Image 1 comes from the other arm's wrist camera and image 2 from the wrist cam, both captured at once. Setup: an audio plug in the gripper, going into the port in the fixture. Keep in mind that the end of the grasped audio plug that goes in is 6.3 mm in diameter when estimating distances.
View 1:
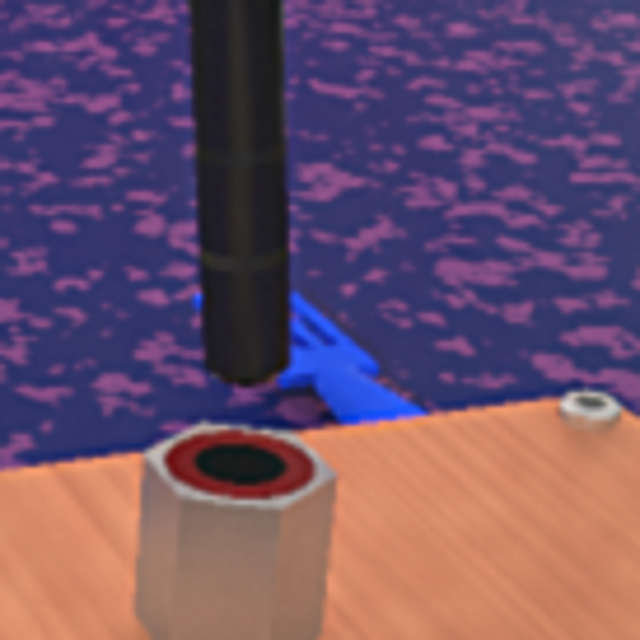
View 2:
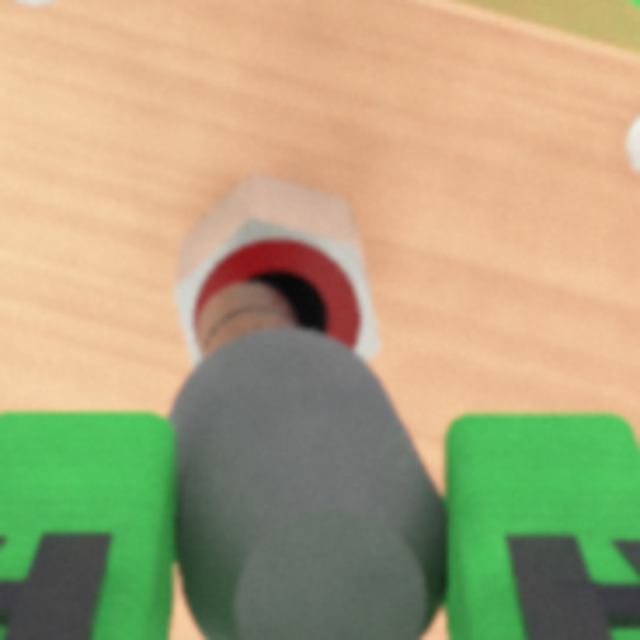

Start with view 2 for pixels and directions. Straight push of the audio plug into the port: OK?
Not yet. Tilt the audio plug's tail end 4° left and 4° away from the camera, pivoting on its tip. Shift the audio plug 0.20 cm right and 0.18 cm away from the camera. Then slide it straight in.
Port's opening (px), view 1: (240, 464)
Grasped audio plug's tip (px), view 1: (248, 374)
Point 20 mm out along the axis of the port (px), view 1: (260, 207)
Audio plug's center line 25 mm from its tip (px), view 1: (236, 29)
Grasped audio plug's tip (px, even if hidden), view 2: (246, 329)
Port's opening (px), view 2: (277, 319)
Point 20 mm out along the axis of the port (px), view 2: (279, 412)
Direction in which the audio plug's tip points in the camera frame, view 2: [-0.09, -0.04, 0.99]
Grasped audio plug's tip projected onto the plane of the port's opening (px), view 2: (246, 294)
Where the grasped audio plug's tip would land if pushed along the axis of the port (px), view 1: (239, 480)
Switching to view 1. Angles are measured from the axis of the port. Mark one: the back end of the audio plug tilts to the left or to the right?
left
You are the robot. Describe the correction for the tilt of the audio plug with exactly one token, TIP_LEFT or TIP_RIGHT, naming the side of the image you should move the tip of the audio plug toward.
TIP_LEFT
